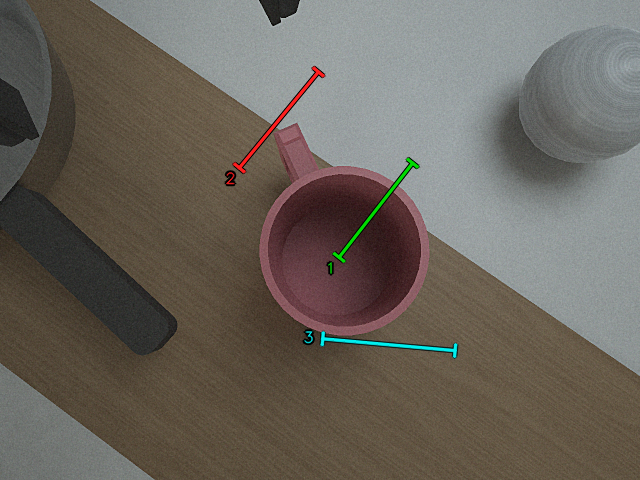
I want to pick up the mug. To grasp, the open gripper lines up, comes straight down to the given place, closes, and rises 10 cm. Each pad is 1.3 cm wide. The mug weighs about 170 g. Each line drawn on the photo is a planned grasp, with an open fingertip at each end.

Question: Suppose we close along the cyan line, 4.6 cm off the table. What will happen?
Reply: A finger hits the mug on the way in.
